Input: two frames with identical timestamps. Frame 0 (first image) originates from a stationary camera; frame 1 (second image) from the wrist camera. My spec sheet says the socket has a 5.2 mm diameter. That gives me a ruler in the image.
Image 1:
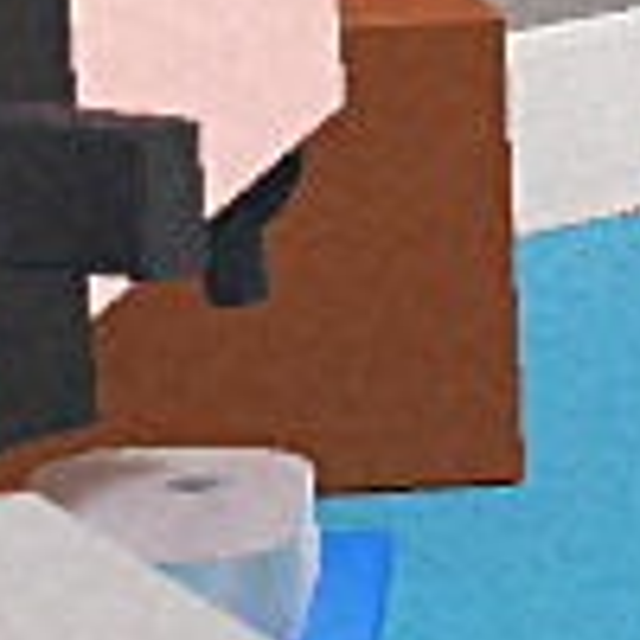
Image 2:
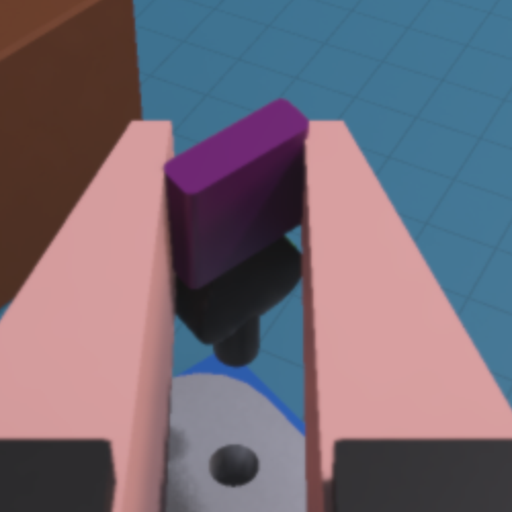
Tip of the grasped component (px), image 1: [237, 296]
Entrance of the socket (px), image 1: [194, 484]
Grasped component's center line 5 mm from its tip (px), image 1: [228, 228]
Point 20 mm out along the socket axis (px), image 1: [181, 202]
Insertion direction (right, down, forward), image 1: [0.06, 0.99, 0.10]
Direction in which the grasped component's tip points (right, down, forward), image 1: [0.15, 0.97, 0.21]
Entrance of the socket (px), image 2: [233, 465]
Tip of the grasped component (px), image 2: [236, 348]
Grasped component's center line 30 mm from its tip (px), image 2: [237, 151]
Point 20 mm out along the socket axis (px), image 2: [230, 337]
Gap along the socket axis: 12.5 mm
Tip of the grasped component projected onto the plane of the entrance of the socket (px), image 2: [238, 425]
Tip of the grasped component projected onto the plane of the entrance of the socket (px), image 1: [245, 472]

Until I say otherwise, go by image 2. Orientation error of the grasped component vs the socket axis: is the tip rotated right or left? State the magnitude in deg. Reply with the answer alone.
Left, 0.9 deg

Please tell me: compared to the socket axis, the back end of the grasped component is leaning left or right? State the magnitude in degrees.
Right, 0.9 deg

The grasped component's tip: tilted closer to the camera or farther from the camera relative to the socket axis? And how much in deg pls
Farther, 8.3 deg

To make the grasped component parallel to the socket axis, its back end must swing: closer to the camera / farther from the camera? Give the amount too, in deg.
Farther, 8.3 deg

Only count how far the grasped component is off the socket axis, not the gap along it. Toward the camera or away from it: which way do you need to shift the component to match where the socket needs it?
Toward

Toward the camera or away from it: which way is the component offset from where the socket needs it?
Away

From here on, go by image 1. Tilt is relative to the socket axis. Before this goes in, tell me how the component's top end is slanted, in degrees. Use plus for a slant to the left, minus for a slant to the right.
+4.6°

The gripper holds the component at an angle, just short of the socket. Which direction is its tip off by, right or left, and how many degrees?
Right, 4.6 degrees
